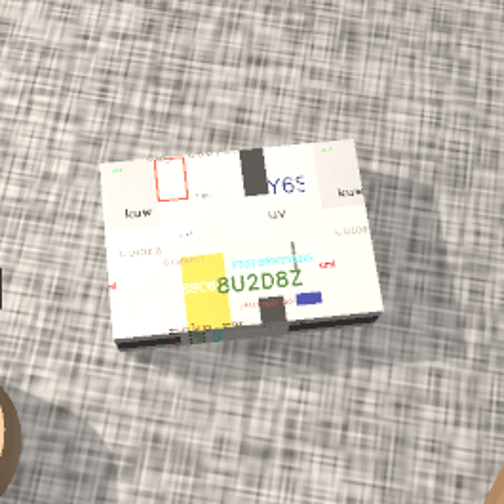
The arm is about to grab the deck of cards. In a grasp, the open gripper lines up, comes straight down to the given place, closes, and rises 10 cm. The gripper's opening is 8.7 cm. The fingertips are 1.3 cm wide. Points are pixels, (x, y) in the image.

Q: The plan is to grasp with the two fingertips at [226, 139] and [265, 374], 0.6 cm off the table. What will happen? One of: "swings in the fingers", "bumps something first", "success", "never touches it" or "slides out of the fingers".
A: success
